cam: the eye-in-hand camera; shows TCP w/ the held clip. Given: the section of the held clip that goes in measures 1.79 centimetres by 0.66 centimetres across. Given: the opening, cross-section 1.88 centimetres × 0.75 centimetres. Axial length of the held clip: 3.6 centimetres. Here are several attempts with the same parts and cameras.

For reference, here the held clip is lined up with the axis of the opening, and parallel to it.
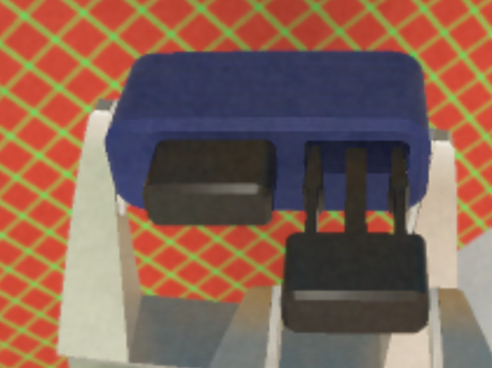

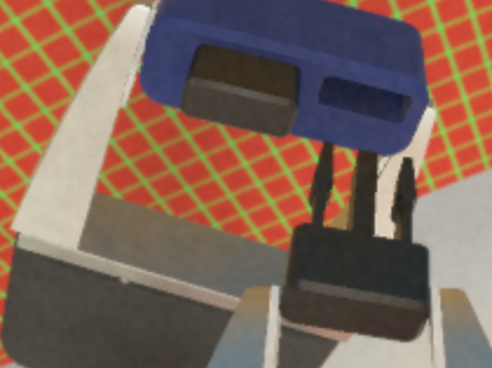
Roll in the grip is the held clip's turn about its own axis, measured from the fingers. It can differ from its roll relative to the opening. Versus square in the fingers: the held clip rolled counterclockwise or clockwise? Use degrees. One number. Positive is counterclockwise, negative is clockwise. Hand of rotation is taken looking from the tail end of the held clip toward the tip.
-11.1

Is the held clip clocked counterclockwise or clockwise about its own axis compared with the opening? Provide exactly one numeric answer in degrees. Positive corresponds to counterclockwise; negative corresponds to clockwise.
5.8

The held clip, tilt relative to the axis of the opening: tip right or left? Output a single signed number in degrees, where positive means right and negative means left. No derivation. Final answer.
2.8

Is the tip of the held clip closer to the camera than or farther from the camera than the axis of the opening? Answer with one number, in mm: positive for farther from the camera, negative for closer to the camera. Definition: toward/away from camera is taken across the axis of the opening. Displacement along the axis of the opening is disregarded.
-5

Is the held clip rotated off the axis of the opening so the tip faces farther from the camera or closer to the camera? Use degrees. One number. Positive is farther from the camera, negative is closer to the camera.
1.3

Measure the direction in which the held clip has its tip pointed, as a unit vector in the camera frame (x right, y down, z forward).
[0.07, -0.69, 0.72]

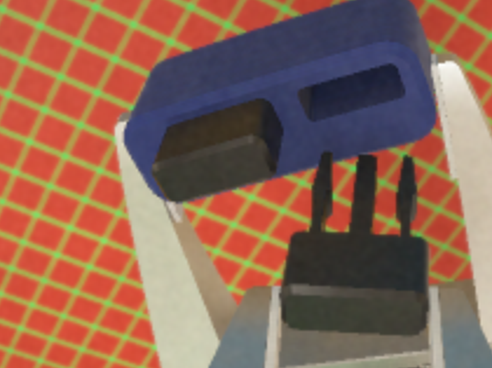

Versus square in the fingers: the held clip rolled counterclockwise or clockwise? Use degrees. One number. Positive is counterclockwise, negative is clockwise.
0.0

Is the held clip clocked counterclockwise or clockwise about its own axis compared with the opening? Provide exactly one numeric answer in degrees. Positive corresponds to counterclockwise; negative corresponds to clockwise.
-19.2

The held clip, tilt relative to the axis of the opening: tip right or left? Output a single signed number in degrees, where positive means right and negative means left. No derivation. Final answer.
2.1

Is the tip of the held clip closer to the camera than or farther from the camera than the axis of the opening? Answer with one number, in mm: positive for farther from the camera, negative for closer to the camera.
11

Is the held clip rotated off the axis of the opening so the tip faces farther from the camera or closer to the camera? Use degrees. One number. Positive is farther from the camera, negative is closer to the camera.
-1.1

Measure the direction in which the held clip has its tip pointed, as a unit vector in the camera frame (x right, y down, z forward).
[0.08, -0.67, 0.74]
